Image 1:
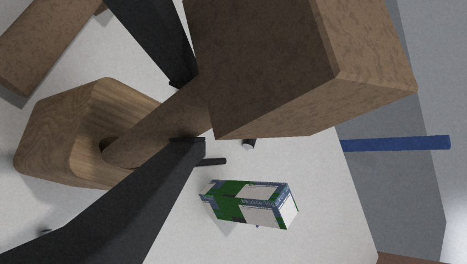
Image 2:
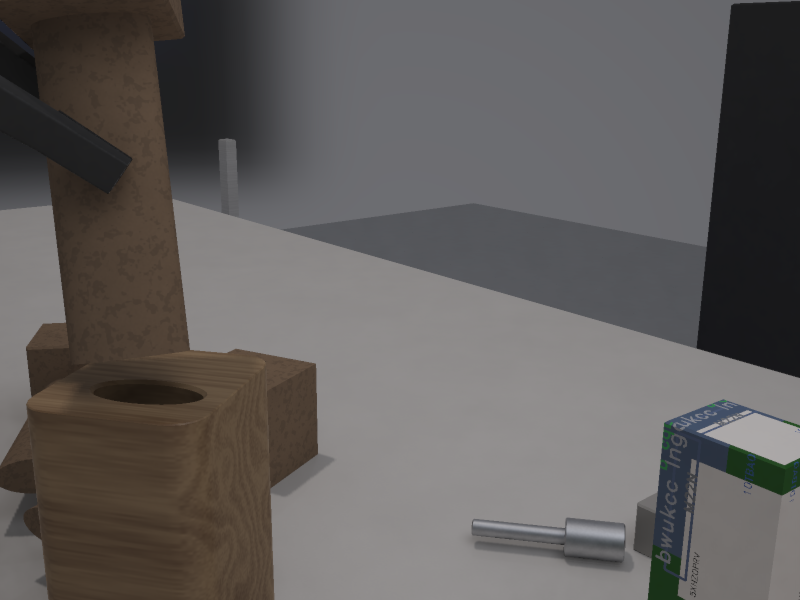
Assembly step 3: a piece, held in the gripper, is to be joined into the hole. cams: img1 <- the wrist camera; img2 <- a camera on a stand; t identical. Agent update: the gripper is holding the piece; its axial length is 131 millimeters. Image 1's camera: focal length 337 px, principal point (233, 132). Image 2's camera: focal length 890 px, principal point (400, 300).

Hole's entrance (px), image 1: (127, 153)
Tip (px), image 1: (131, 154)
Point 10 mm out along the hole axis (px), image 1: (137, 152)
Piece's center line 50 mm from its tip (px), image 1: (183, 119)
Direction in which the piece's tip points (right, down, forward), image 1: [-0.64, 0.33, 0.69]
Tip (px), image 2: (131, 357)
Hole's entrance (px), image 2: (147, 391)
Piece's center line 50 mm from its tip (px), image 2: (109, 173)
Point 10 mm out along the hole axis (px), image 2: (145, 357)
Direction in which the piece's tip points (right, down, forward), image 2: [0.12, 0.99, 0.01]
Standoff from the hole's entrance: 10 mm
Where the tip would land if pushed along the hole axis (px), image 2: (133, 393)
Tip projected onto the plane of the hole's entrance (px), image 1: (121, 154)

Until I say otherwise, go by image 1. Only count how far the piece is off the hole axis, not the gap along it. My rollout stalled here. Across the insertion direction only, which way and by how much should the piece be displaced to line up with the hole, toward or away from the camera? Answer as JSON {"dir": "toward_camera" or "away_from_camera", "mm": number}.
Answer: {"dir": "away_from_camera", "mm": 4}

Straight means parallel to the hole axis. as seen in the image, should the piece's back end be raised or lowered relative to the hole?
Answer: it should be lowered.

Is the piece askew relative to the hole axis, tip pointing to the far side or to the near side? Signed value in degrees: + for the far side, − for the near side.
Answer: 6

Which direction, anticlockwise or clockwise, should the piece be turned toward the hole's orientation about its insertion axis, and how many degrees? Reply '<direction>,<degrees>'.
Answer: clockwise,20

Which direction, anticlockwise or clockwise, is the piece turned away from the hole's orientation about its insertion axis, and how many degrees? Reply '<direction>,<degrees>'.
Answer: anticlockwise,20

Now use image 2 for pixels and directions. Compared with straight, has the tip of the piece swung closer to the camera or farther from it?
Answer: closer
